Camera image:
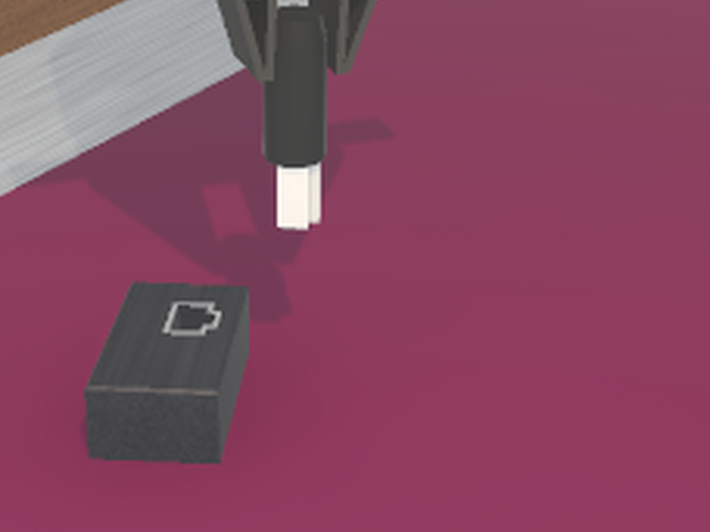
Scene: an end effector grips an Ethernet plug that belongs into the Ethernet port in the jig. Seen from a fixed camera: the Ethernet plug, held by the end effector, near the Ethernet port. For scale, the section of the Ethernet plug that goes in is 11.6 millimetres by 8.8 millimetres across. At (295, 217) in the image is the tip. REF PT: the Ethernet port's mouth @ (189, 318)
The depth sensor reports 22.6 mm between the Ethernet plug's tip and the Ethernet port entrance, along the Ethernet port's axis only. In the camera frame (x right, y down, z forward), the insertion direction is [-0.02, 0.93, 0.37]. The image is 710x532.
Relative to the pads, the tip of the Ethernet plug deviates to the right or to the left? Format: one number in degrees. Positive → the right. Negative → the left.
2

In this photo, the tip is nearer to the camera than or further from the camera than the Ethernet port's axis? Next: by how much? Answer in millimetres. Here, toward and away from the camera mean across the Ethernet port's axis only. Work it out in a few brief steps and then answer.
Tip at (295, 217), Ethernet port at (189, 318)
Gap along the axis ≈ 22.6 mm
Pushed straight in, it lands at (295, 307)
Its miss has a component of 7.9 px further from the camera
Scale that way ≈ 2.11 px/mm
Offset = 7.9 / 2.11 = 3.7 mm
So: 3.7 mm further
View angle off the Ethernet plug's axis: 65°
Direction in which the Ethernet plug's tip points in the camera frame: [-0.02, 0.93, 0.37]
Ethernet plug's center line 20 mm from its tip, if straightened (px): (295, 134)
